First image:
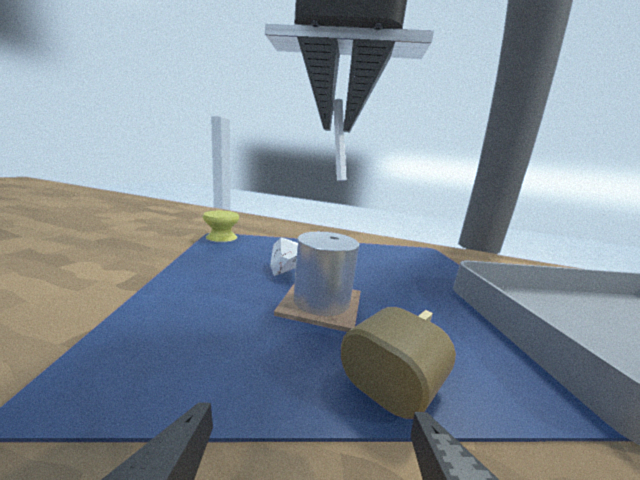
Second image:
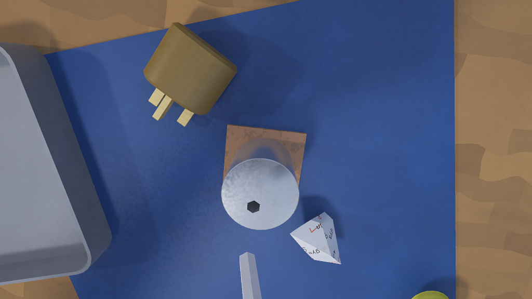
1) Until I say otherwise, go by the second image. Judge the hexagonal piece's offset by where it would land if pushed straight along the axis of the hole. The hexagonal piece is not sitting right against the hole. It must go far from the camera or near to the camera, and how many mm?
Near to the camera, by 2.5 mm.
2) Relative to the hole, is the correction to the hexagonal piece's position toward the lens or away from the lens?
Toward the lens
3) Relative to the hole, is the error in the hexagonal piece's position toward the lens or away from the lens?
Away from the lens
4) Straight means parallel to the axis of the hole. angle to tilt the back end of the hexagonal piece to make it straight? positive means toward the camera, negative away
+5.7°
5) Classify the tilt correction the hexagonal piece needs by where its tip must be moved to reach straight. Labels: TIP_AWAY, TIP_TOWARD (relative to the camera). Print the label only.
TIP_AWAY
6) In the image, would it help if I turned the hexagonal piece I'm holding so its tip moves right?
Yes
